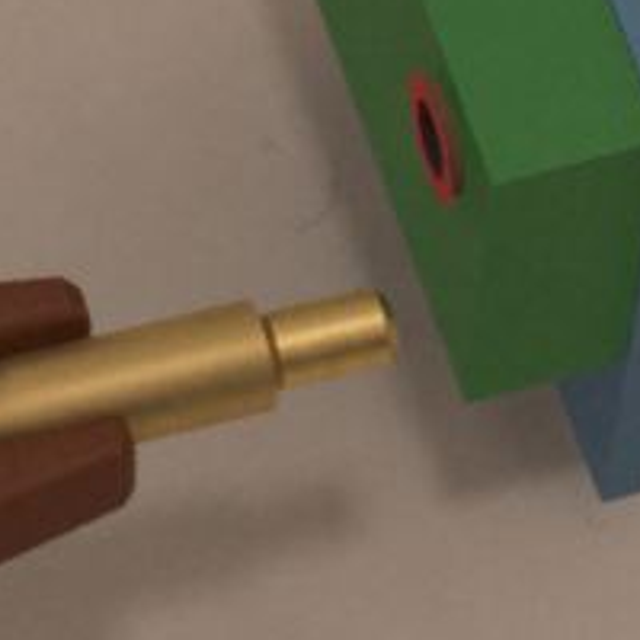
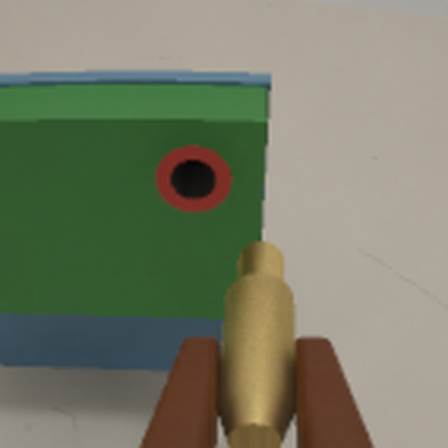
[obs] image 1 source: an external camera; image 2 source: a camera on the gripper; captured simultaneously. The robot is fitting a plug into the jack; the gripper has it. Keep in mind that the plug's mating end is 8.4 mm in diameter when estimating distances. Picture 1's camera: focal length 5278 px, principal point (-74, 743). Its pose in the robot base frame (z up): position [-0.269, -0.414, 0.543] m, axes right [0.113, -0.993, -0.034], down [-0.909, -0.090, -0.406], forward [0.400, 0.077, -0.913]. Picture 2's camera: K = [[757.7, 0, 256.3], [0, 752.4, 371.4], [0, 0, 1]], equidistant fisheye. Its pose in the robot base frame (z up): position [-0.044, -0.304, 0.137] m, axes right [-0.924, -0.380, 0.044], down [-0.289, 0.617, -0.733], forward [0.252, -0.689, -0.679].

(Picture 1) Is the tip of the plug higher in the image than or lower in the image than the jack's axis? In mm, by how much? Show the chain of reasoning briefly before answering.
Tip at (390, 322), jack at (430, 139)
Gap along the axis ≈ 8.1 mm
Pushed straight in, it lands at (464, 303)
Its miss has a component of 166.8 px toward the bottom of the picture
Scale that way ≈ 9.64 px/mm
Offset = 166.8 / 9.64 = 17.3 mm
Answer: 17.3 mm lower

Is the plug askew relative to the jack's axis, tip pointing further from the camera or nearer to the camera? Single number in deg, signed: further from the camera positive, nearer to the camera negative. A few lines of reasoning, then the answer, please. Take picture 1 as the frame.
If it were straight, the plug would be seen about 79° from end-on
It's seen about 80° from end-on
Its tail end leans 80 - 79 = 1° further from the camera, so its tip points nearer to the camera
Answer: -1

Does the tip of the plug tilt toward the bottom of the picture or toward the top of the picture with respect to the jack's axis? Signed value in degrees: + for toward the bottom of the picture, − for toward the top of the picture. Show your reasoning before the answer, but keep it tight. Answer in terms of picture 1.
Tip at (390, 322)
30 mm back along its center line: (112, 391)
If it were straight, that would be at (114, 397)
The difference has a component of 6.3 px toward the top of the picture
At about 9.64 px/mm, that's 6.3 / 9.64 = 0.7 mm
Its tail end leans asin(0.7 / 30) = 1° that way, so its tip points toward the bottom of the picture
Answer: +1

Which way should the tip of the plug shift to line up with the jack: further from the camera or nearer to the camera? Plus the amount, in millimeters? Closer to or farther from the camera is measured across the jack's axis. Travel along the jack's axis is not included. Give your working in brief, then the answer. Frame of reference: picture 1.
Picture 1: tip at (390, 322), jack at (430, 139)
Picture 2: tip at (261, 256), jack at (193, 179)
Let g be the gap along the axis, d the offset away from picture 1's camera, and s the offset downward in picture 1
s ≈ 17.3 mm
In picture 1 it looks 8.8 mm out along the axis: 0.98 g + 0.2 d = 8.8
In picture 2 it looks 12.6 mm out along the axis: 0.48 g + 0.82 d + 0.3 s = 12.6
Solving: g = 8.1 mm, d = 4.3 mm
Answer: 4.3 mm nearer

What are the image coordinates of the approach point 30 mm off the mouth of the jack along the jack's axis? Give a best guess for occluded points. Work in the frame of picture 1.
(153, 213)

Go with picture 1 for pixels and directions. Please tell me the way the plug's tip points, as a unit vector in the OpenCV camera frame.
[0.97, -0.24, 0.07]

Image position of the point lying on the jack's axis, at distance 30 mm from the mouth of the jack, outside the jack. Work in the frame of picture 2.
(180, 269)

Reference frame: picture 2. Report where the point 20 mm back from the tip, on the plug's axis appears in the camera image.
(259, 322)

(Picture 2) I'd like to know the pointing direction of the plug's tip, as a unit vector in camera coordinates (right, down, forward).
[0.02, -0.68, 0.73]

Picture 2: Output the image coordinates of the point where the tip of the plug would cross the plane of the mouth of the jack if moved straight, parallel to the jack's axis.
(261, 233)

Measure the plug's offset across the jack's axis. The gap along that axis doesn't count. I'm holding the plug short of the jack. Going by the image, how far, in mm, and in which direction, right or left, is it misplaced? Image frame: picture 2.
13.7 mm, right

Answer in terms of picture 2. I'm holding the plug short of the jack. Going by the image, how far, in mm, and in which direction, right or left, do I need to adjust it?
13.7 mm, left
